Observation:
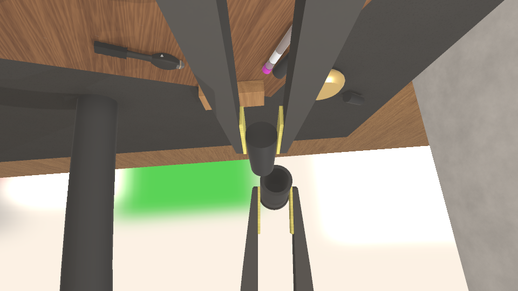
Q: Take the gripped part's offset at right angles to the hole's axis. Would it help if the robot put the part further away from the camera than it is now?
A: No
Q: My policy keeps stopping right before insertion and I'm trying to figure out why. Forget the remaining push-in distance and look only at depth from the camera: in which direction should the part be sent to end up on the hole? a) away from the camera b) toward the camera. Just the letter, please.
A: b
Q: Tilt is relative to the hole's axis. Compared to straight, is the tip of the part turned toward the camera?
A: Yes
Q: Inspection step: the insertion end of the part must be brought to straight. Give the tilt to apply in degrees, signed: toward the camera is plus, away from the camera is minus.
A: -7°
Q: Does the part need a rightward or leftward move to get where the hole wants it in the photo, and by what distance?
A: Rightward, 10.8 mm
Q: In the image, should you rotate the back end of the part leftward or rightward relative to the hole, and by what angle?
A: Rightward, 2°
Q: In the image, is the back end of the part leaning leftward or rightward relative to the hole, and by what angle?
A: Leftward, 2°
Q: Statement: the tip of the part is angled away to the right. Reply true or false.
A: true
